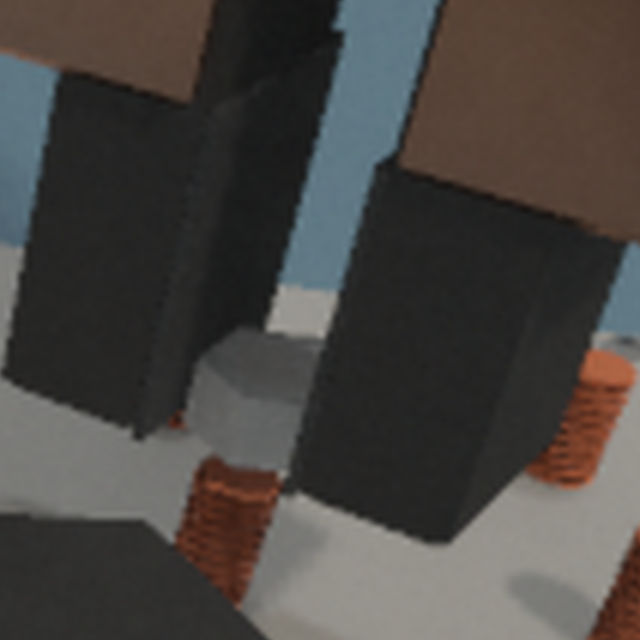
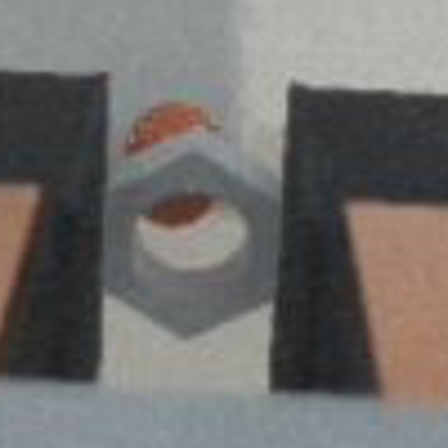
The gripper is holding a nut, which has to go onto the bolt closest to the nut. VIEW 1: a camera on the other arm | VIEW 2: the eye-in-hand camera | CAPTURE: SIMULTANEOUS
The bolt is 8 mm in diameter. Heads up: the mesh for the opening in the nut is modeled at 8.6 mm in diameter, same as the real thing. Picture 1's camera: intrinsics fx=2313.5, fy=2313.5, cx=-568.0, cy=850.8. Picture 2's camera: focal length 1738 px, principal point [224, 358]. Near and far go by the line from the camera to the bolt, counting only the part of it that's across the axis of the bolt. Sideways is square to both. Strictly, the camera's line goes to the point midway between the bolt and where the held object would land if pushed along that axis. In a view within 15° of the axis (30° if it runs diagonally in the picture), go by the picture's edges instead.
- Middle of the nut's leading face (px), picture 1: [266, 435]
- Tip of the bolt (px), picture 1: [241, 472]
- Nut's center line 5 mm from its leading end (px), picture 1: [280, 385]
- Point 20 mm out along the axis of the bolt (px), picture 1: [307, 266]
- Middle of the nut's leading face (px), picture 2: [192, 216]
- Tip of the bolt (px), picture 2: [171, 181]
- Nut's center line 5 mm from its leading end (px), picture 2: [191, 239]
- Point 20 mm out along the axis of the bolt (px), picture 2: [170, 252]
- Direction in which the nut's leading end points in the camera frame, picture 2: [0.00, -0.41, 0.91]
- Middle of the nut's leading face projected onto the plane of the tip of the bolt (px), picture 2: [192, 200]
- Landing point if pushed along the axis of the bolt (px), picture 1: [250, 484]
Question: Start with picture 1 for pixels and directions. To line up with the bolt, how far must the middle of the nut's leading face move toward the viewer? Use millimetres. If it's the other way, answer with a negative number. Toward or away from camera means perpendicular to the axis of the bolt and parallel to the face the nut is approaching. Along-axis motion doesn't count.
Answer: -1.9
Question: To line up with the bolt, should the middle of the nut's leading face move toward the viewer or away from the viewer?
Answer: Away
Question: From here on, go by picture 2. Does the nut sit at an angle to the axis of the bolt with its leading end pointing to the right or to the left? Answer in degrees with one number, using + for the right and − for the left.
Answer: 1
